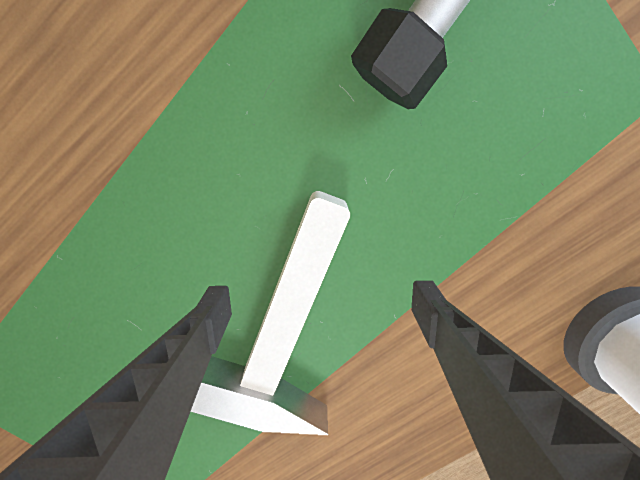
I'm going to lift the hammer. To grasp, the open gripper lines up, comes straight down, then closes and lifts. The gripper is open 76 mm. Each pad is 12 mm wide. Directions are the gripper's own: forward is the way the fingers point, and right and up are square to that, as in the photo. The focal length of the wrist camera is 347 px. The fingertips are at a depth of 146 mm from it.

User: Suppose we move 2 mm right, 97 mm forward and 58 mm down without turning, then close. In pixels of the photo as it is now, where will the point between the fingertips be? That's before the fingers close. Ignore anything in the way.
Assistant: (323, 303)

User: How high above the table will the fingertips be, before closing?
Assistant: 14 mm

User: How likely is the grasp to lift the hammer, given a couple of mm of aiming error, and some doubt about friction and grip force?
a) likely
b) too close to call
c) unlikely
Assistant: c

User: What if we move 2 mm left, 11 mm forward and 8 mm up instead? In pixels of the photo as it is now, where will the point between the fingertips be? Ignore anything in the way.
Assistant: (316, 270)

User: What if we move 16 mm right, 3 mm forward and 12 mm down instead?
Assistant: (357, 318)

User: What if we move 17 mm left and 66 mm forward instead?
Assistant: (291, 244)

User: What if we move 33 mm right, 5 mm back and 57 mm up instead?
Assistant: (411, 160)

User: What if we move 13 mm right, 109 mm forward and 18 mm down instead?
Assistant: (337, 245)

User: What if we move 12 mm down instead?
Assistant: (321, 323)

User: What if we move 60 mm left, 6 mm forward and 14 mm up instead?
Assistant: (177, 264)
